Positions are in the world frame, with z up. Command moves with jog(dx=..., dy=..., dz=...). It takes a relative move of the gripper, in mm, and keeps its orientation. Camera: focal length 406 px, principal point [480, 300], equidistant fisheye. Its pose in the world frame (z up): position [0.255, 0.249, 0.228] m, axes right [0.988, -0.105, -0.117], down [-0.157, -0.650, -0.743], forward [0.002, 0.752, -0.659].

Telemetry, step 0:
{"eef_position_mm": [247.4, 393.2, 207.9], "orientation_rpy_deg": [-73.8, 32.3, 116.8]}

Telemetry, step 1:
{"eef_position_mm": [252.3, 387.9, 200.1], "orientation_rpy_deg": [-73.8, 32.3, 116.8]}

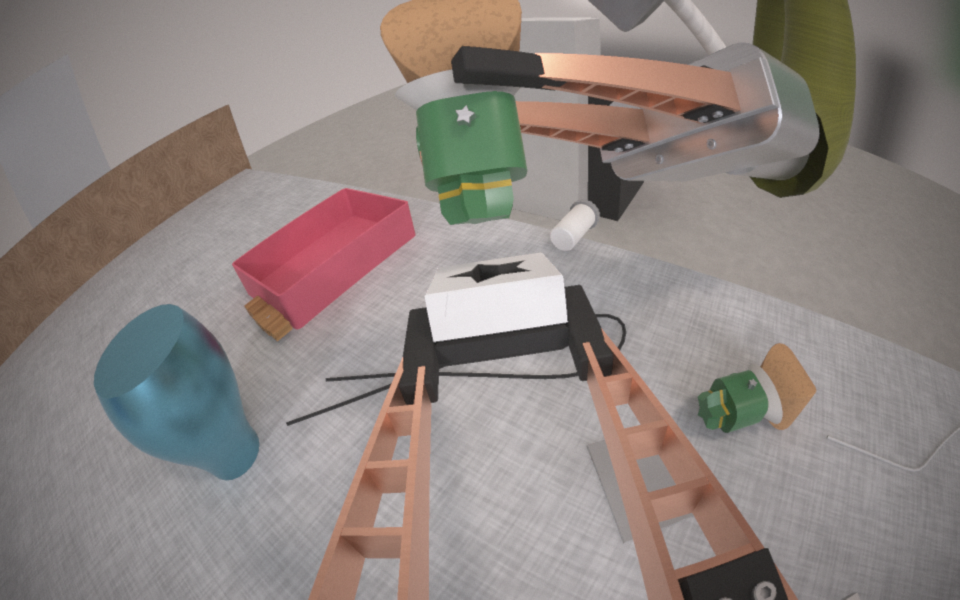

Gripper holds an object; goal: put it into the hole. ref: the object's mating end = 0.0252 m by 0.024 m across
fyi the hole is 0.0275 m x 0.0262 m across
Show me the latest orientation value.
[-73.8, 32.3, 116.8]
